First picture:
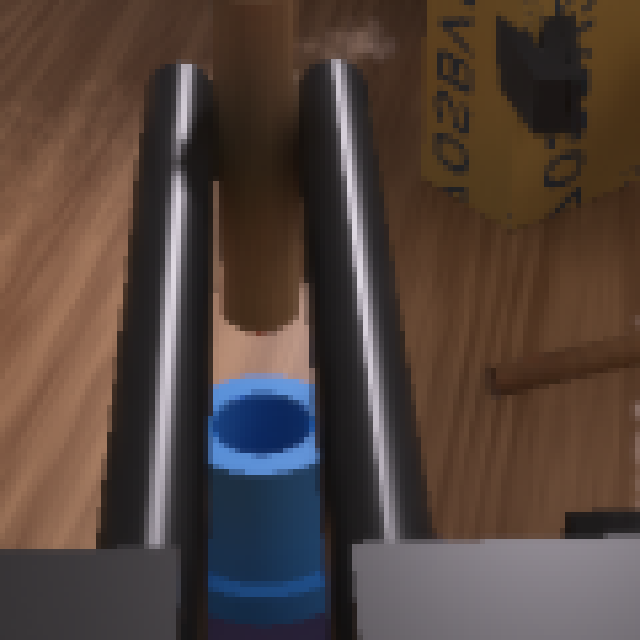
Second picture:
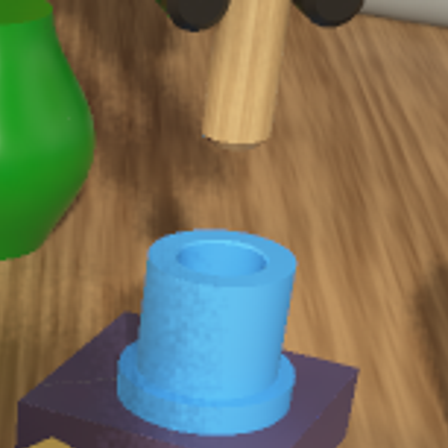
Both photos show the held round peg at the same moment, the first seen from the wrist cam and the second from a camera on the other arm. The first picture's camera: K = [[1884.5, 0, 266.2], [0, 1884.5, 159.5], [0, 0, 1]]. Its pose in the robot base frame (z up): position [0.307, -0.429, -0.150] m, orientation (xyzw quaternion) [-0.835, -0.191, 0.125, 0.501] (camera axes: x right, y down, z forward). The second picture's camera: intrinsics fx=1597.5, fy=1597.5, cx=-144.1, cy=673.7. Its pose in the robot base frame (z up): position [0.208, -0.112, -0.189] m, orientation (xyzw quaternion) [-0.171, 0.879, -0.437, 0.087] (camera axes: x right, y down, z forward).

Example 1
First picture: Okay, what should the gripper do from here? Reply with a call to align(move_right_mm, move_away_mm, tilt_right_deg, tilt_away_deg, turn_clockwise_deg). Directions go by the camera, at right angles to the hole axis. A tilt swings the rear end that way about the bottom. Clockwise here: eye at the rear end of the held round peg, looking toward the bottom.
align(-0.1, 0.9, 0, 0, 0)
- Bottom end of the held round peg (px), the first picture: (260, 319)
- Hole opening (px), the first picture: (262, 423)
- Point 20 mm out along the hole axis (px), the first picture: (258, 252)
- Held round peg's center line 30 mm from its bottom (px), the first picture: (254, 38)
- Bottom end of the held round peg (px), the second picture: (234, 142)
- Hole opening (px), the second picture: (221, 257)
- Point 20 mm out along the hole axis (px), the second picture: (246, 79)
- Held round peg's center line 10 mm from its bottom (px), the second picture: (247, 49)
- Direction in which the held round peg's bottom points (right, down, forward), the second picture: [0.00, 0.80, 0.60]
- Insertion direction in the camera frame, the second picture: [0.00, 0.80, 0.60]
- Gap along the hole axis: 12.9 mm
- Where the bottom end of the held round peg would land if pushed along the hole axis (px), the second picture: (219, 254)
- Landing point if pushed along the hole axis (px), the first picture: (263, 428)
